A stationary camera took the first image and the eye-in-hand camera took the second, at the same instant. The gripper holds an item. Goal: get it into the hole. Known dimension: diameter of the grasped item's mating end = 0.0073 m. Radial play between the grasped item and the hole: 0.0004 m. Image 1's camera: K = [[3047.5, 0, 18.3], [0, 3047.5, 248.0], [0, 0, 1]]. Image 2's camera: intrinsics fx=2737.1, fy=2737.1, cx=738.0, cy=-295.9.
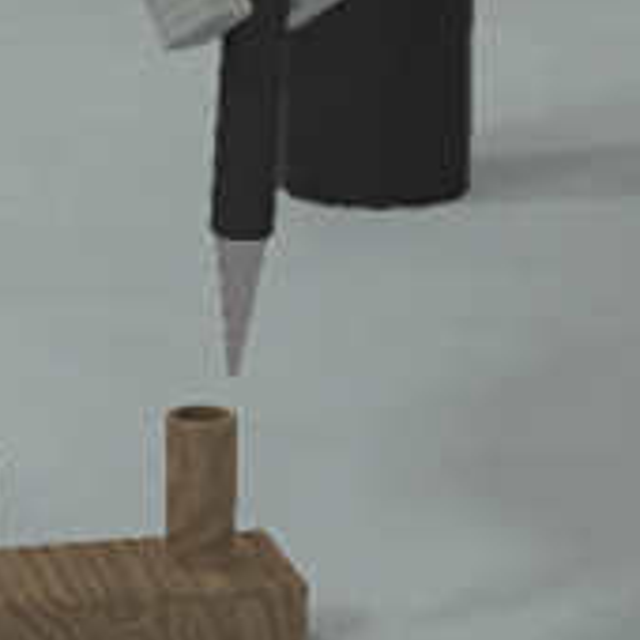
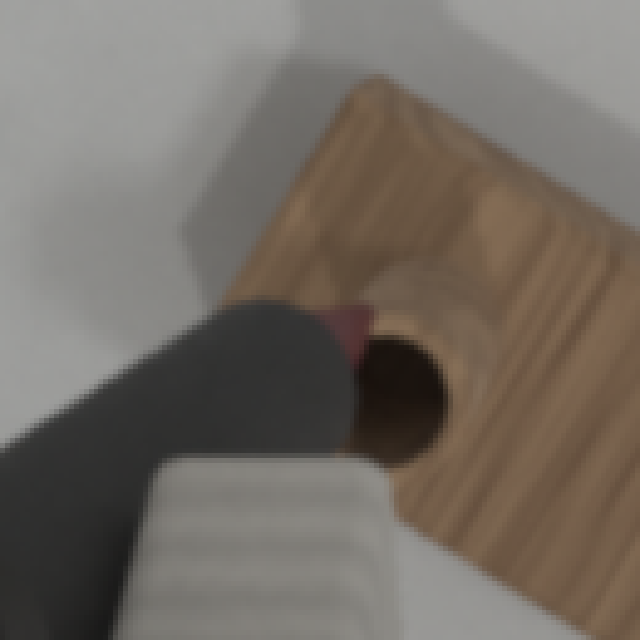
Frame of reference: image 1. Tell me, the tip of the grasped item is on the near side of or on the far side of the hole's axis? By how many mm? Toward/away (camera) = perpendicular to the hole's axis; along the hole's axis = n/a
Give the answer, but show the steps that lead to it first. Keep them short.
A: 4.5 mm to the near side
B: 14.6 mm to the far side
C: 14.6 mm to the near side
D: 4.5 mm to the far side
Image 1: tip at (232, 373), hole at (201, 414)
Image 2: tip at (364, 315), hole at (382, 401)
Let g be the gap along the axis, d the offset away from image 1's camera, and s the offset to the right in image 1
s ≈ 4.5 mm
In image 1 it looks 5.8 mm out along the axis: 0.95 g + 0.3 d = 5.8
In image 2 it looks -3.3 mm out along the axis: 0.24 g + 0.95 d - 0.18 s = -3.3
Solving: g = 7.5 mm, d = -4.5 mm
So: A
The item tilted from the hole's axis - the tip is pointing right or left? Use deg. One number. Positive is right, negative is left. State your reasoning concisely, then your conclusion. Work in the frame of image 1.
Tip at (232, 373)
50 mm back along its center line: (254, 26)
If it were straight, that would be at (235, 29)
The difference has a component of 19.8 px right
At about 7.17 px/mm, that's 19.8 / 7.17 = 2.8 mm
Its rear end leans asin(2.8 / 50) = 3° that way, so its tip points left
So: -3
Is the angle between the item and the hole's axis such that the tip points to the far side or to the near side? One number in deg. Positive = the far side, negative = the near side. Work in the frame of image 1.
-4
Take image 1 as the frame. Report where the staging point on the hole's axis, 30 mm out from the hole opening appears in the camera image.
(202, 213)
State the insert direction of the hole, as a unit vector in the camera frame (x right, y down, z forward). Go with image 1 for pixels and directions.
[0.01, 0.97, 0.25]
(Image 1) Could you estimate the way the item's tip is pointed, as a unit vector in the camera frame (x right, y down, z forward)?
[-0.05, 0.98, 0.17]
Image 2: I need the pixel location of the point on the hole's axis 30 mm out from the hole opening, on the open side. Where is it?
(297, 526)
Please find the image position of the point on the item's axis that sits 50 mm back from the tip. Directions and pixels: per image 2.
(57, 554)
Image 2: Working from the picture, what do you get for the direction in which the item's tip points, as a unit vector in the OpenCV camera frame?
[0.10, 0.04, 0.99]
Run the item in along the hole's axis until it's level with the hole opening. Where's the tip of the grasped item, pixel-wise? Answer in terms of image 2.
(382, 294)
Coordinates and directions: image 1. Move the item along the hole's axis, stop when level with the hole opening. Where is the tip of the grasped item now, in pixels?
(232, 423)
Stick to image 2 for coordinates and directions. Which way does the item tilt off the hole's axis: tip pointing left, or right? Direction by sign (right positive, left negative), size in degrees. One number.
+5
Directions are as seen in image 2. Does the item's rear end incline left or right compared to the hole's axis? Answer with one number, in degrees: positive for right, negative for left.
-5
